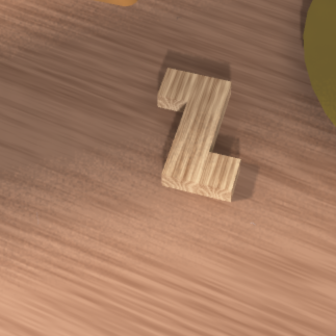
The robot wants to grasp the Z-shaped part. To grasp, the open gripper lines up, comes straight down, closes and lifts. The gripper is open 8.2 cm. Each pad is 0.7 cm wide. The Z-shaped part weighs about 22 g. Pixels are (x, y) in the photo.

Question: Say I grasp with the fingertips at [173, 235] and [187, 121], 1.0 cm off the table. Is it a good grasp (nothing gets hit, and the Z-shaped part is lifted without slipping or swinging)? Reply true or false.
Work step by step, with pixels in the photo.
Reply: Way in: a finger hits the Z-shaped part at [192, 118].
Answer: false
